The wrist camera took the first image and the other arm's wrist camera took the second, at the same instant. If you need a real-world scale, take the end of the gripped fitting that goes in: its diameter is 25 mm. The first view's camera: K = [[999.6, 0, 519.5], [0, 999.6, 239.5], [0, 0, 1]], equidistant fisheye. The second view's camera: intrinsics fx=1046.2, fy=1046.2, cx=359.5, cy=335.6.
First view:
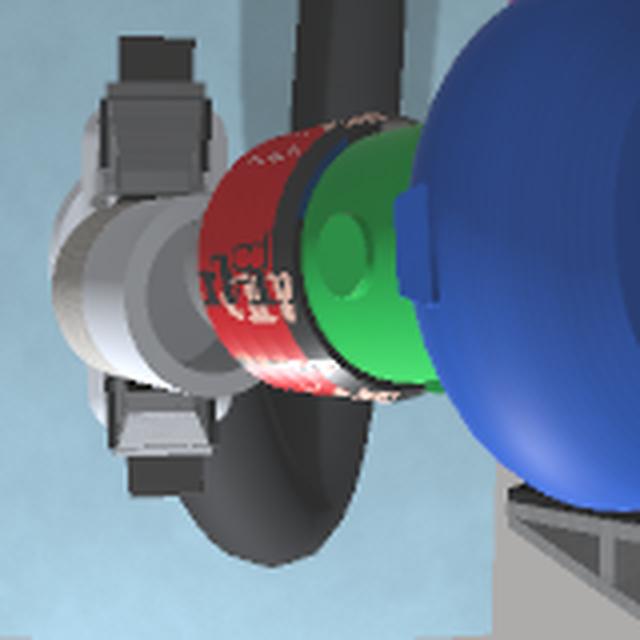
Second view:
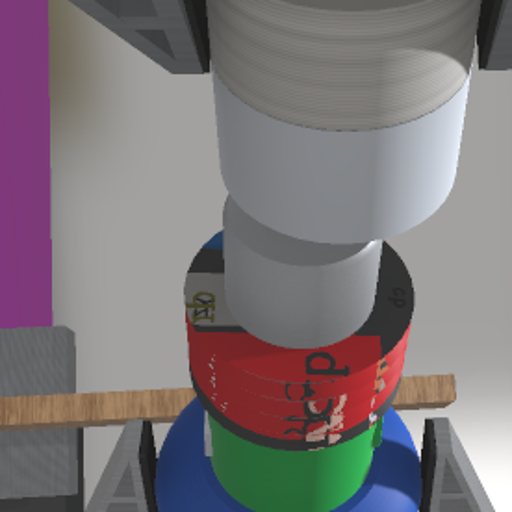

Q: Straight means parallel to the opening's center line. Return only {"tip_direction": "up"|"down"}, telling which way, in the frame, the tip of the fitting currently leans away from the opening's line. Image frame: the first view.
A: {"tip_direction": "down"}

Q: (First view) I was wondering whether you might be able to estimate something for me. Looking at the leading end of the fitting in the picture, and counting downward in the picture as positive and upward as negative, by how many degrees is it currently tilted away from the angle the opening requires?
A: +2.3°

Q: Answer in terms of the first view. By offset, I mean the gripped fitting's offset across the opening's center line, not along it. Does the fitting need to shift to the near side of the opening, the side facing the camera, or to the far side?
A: near

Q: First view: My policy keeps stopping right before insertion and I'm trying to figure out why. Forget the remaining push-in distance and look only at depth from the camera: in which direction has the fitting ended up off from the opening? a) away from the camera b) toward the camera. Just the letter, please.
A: a

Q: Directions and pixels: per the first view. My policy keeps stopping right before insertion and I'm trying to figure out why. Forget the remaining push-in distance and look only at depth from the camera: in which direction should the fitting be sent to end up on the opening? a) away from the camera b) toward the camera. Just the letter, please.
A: b

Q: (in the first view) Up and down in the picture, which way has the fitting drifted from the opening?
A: Up

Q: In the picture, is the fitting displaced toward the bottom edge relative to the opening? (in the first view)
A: No

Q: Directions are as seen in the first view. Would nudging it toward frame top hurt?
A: Yes
